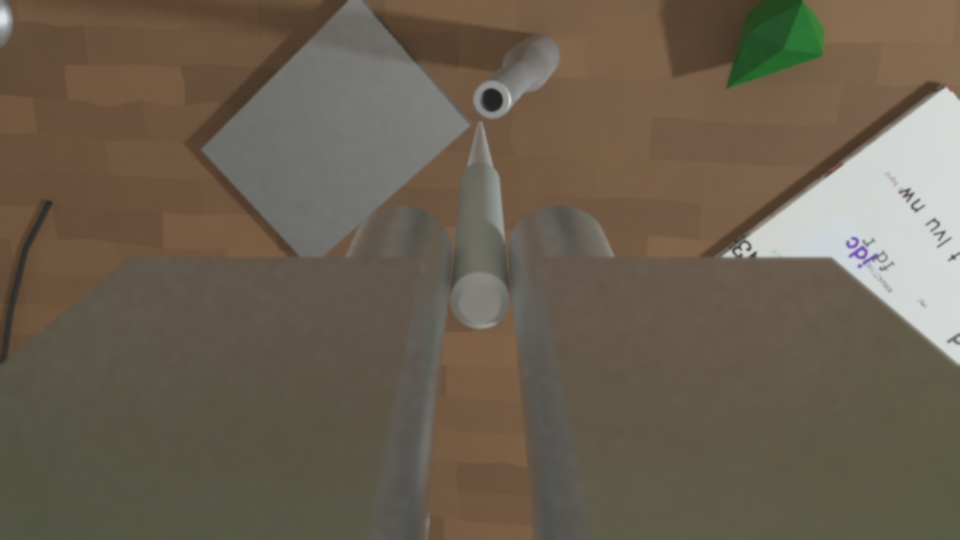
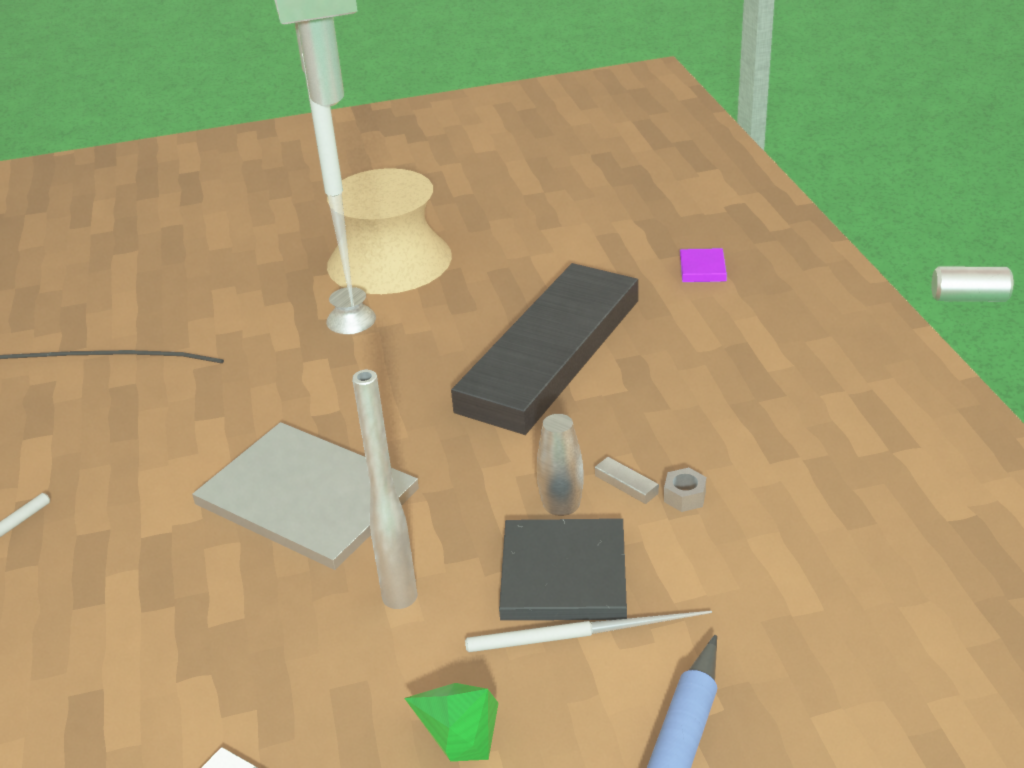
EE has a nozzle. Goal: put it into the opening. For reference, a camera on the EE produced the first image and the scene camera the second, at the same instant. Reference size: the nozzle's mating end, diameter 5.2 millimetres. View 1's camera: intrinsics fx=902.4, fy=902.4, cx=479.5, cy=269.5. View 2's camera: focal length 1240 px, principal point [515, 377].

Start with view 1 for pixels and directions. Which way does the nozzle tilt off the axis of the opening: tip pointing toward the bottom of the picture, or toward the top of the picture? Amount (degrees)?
1 degree up
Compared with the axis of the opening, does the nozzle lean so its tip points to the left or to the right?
left
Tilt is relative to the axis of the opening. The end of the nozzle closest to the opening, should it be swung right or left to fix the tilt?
It should be swung right.
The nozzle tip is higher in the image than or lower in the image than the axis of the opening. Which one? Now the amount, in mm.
0 mm
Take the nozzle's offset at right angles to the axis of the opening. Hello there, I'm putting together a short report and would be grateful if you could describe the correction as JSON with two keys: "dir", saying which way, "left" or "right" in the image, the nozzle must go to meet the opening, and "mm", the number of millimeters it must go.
{"dir": "left", "mm": 3}
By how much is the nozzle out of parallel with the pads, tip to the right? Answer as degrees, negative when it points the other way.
0
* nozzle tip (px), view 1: [479, 123]
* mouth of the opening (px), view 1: [491, 100]
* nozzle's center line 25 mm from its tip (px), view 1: [479, 145]
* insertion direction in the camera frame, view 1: [0.16, -0.31, 0.94]
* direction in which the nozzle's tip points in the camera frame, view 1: [0.00, -0.32, 0.95]
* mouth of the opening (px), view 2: [364, 376]
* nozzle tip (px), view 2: [352, 306]
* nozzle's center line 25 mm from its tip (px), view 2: [344, 256]
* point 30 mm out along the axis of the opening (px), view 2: [354, 314]
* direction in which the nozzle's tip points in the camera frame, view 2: [0.03, 0.70, 0.71]
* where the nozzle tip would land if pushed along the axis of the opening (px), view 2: [364, 380]
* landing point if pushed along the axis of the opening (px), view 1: [501, 101]
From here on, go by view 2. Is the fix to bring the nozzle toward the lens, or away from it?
Away from the lens, 3 mm.
